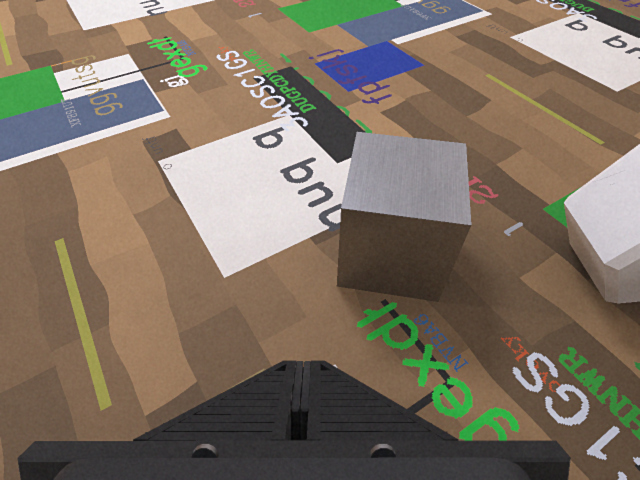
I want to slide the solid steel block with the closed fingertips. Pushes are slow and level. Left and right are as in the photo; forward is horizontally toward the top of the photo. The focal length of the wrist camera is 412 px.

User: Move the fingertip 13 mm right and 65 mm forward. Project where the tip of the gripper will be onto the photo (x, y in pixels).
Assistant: (340, 225)

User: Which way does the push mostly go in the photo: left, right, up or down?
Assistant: up

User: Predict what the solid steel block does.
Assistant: It slides, and turns clockwise by about 35° (seen from above).

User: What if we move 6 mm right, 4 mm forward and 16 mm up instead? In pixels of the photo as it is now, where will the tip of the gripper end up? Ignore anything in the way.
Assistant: (322, 346)

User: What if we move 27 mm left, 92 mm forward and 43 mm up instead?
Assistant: (232, 92)
